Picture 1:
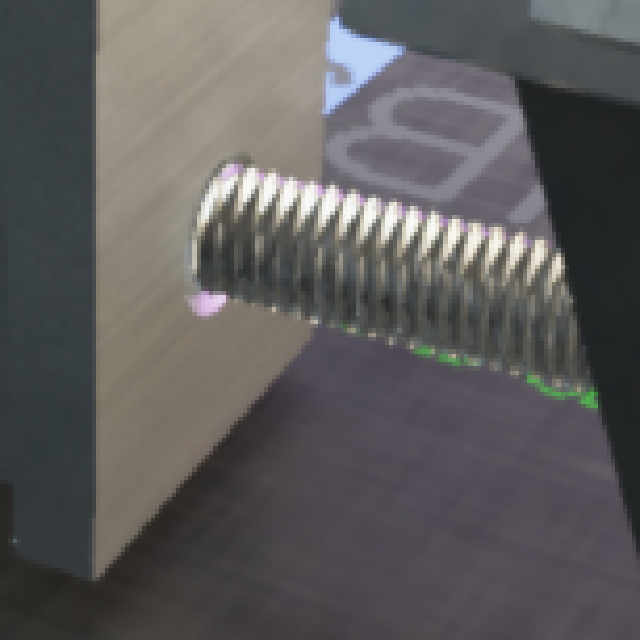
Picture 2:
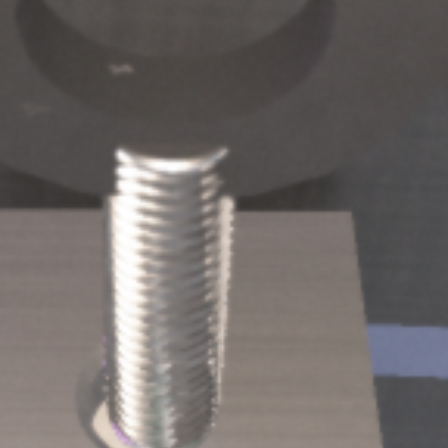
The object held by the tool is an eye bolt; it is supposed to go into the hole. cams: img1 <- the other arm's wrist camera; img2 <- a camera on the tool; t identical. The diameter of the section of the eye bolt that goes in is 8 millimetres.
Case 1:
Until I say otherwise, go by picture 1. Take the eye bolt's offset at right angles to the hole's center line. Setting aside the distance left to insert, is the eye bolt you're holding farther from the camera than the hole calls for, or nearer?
Nearer
